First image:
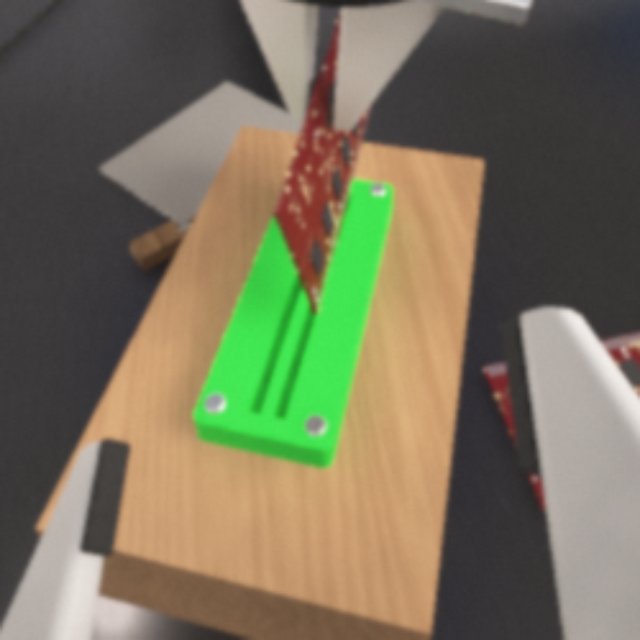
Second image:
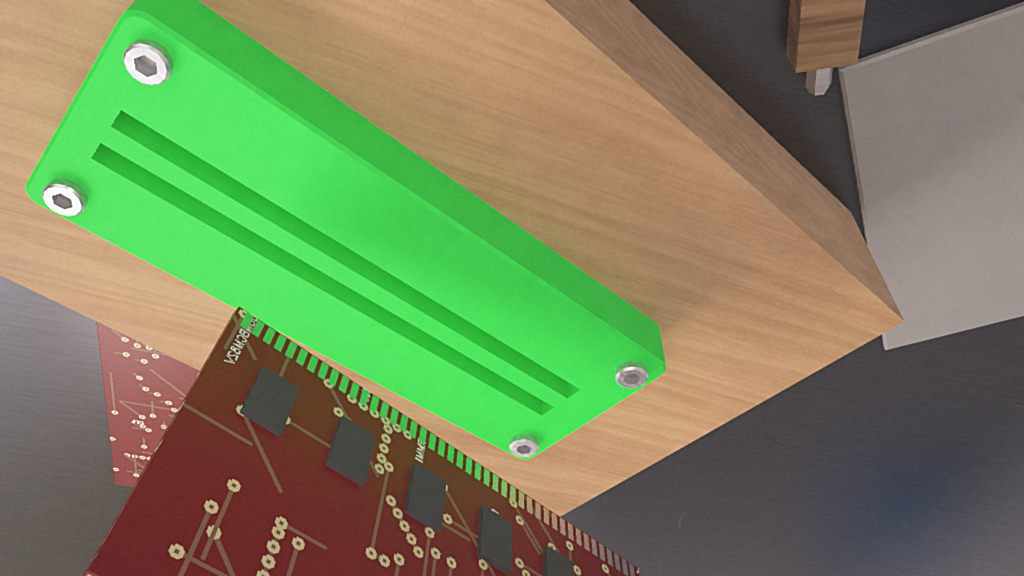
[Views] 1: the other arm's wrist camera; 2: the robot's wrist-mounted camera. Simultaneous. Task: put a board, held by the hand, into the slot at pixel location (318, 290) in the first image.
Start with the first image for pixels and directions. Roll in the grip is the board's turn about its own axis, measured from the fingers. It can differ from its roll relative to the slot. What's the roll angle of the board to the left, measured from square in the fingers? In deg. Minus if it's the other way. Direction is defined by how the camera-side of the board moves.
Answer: -8
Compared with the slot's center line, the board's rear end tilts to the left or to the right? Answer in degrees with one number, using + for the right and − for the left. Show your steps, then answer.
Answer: Leading end at (345, 198)
30 mm back along its center line: (328, 138)
If it were straight, that would be at (345, 130)
The difference has a component of 17.2 px to the left
At about 3.14 px/mm, that's 17.2 / 3.14 = 5.5 mm
Its rear end leans asin(5.5 / 30) = 11° that way, so its leading end points to the right
Answer: -11
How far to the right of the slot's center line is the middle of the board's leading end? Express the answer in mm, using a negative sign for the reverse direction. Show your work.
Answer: Leading end at (345, 198), slot at (318, 290)
Gap along the axis ≈ 16.8 mm
Pushed straight in, it lands at (346, 232)
Its miss has a component of 29.5 px to the right
Scale that way ≈ 2.94 px/mm
Offset = 29.5 / 2.94 = 10.0 mm
Answer: 10.0
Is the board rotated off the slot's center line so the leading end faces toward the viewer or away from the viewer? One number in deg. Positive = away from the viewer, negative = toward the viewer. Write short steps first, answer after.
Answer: Leading end at (345, 198)
30 mm back along its center line: (328, 138)
If it were straight, that would be at (345, 130)
The difference has a component of 5.7 px toward the viewer
At about 2.06 px/mm, that's 5.7 / 2.06 = 2.8 mm
Its rear end leans asin(2.8 / 30) = 5° that way, so its leading end points away from the viewer
Answer: 5
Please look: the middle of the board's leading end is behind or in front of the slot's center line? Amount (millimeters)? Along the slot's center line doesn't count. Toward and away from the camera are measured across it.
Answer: Behind, 24.7 mm
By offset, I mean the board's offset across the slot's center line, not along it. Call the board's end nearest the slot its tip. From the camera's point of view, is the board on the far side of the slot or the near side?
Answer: The far side
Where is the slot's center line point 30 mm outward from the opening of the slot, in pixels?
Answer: (315, 226)
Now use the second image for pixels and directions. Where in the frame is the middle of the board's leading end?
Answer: (457, 453)
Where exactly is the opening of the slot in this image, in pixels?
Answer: (355, 300)
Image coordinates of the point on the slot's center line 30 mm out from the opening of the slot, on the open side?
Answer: (322, 446)
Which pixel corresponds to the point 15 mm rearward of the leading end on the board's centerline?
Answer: (450, 520)
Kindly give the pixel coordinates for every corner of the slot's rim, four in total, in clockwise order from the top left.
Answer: (102, 143), (553, 406), (540, 415), (92, 159)
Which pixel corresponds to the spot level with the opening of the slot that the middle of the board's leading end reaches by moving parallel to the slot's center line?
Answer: (463, 378)
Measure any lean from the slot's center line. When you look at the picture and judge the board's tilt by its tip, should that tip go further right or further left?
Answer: The tip should go further left.
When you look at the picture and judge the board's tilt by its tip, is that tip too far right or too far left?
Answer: The tip is too far right.
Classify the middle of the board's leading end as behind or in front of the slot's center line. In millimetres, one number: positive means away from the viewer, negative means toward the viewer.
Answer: 16.6
